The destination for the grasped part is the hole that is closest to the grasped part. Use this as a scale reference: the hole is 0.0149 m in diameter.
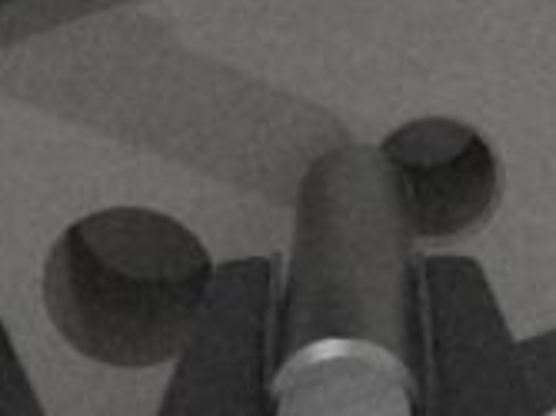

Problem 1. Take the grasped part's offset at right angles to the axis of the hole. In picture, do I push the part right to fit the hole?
Yes
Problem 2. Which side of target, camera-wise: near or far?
Near.
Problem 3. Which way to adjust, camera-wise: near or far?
Far.
